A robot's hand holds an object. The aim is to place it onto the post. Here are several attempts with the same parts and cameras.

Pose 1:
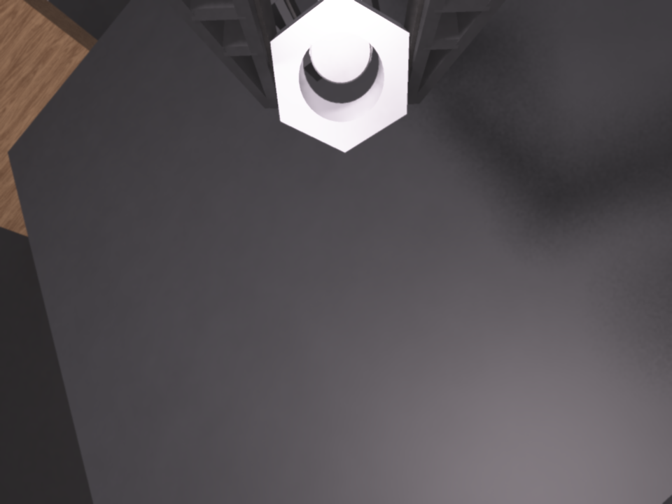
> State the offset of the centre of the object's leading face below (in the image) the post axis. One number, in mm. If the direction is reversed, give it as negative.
0.0

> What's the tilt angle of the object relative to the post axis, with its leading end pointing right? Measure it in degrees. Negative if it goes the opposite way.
0
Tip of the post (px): [340, 52]

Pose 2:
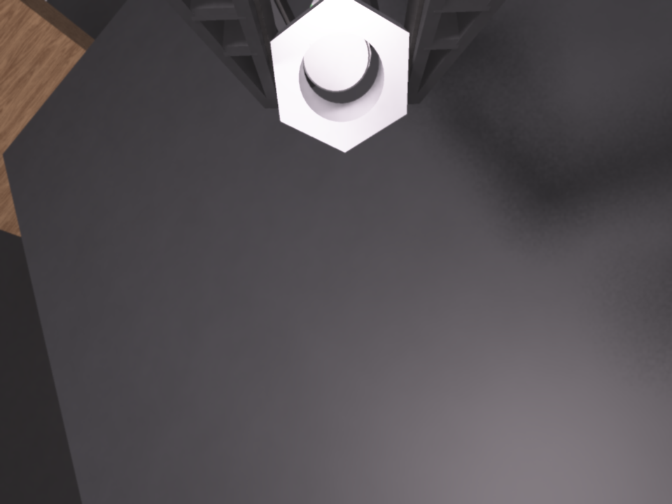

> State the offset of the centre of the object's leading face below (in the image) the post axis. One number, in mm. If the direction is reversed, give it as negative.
1.2

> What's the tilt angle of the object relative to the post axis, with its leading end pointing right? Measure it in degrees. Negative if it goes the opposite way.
0
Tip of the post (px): [335, 57]

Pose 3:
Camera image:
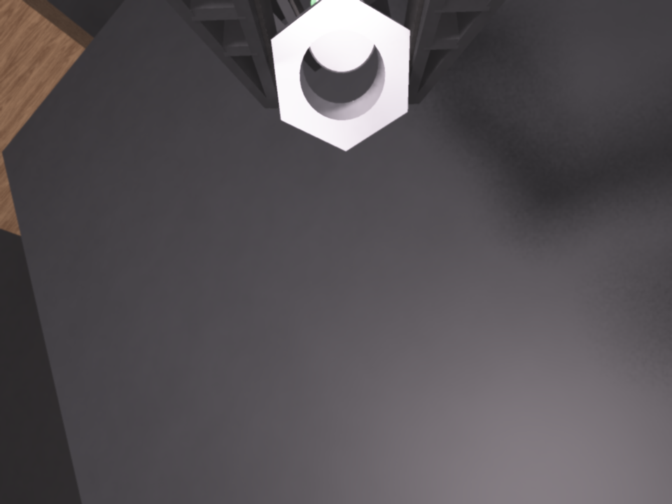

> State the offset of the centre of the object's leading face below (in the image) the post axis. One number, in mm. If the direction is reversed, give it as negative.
6.7

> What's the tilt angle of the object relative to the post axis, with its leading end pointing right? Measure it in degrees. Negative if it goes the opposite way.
-1
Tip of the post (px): [341, 36]

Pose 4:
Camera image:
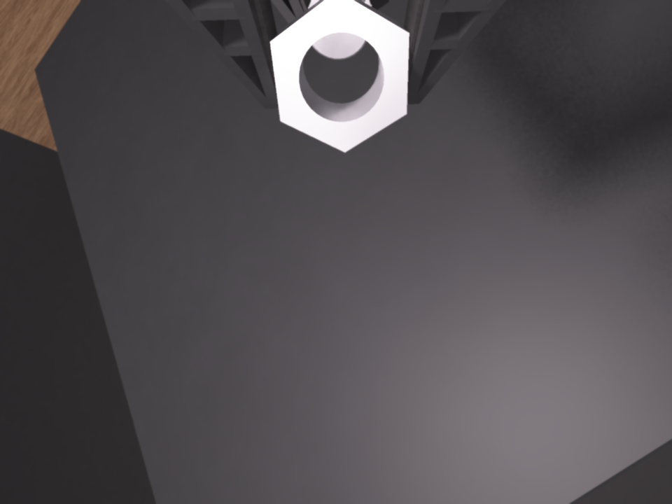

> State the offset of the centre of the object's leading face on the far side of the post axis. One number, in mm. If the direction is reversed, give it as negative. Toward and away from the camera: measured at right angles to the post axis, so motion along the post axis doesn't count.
4.0

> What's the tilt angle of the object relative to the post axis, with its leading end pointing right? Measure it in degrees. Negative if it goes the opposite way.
-2
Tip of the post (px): [337, 27]

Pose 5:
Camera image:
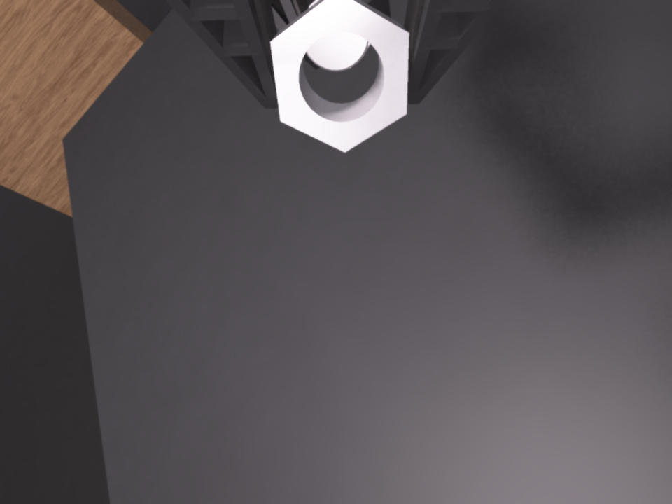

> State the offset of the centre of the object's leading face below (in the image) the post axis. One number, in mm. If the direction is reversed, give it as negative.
6.6

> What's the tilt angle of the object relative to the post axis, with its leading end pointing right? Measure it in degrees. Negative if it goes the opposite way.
-6
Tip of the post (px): [334, 35]

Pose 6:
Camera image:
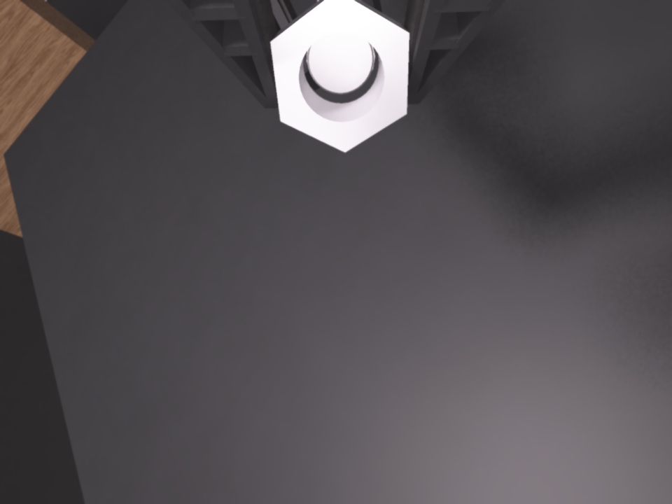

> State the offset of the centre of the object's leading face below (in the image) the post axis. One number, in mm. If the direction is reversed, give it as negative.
0.0

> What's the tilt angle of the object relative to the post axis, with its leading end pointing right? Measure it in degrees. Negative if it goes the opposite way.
0
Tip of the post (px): [340, 60]

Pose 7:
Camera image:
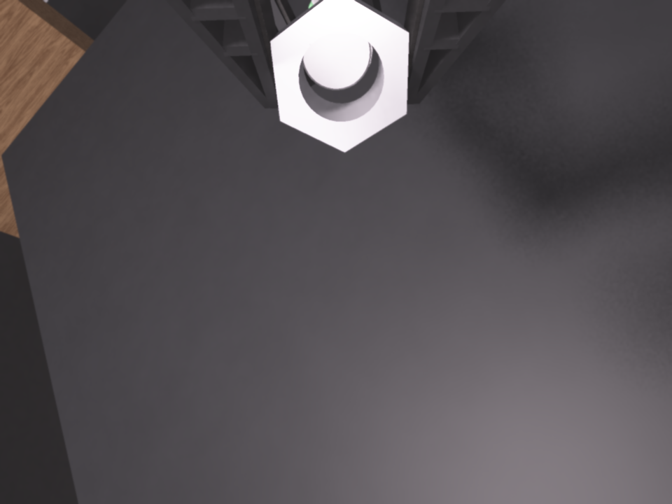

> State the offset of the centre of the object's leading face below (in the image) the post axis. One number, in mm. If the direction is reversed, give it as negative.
2.7

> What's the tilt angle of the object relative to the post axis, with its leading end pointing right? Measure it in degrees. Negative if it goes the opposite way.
0
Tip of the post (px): [336, 53]

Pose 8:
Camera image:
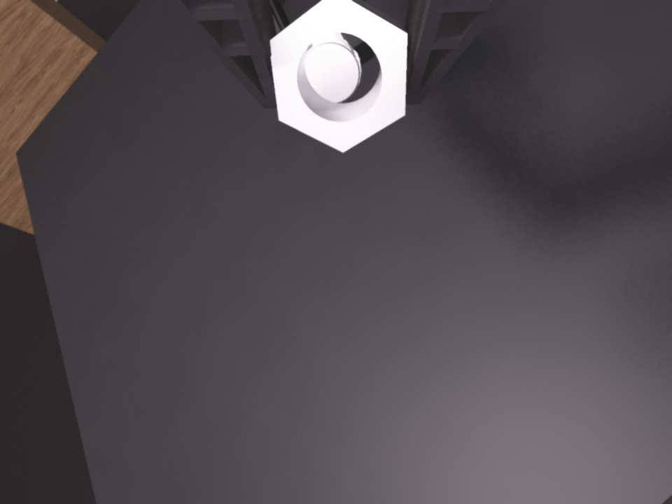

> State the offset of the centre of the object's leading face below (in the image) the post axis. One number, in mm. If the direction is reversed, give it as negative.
-7.0

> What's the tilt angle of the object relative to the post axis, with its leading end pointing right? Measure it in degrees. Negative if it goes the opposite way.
2
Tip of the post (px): [330, 74]
